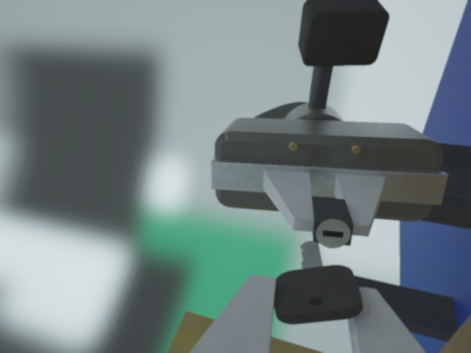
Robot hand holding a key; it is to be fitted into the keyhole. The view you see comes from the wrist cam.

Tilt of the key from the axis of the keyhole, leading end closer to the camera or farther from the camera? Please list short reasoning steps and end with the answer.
Leading end at (308, 243)
30 mm back along its center line: (314, 284)
If it were straight, that would be at (312, 295)
The difference has a component of 9.9 px closer to the camera
At about 2.76 px/mm, that's 9.9 / 2.76 = 3.6 mm
Its back end leans asin(3.6 / 30) = 7° that way, so its leading end points farther from the camera
Answer: farther
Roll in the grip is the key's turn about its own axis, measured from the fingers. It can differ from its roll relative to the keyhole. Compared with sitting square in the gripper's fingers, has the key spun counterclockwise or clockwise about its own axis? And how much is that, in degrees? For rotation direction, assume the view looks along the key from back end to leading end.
counterclockwise, 15 degrees
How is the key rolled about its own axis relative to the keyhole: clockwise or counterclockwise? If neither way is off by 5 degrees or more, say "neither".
counterclockwise
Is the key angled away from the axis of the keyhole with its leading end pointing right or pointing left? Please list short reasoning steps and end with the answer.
Leading end at (308, 243)
30 mm back along its center line: (314, 284)
If it were straight, that would be at (312, 295)
The difference has a component of 3.5 px right
At about 3.36 px/mm, that's 3.5 / 3.36 = 1.0 mm
Its back end leans asin(1.0 / 30) = 2° that way, so its leading end points left
Answer: left
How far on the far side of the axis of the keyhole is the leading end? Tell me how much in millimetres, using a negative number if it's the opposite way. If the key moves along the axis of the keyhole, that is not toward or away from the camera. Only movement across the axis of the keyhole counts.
0.5
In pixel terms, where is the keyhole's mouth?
(333, 234)
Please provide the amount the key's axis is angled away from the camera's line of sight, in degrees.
24 degrees
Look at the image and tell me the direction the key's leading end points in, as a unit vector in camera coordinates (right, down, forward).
[0.16, -0.22, 0.96]
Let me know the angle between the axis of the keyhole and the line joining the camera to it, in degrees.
30 degrees
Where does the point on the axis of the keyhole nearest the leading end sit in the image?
(334, 240)
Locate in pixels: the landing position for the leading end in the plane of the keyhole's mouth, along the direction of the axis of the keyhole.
(308, 237)
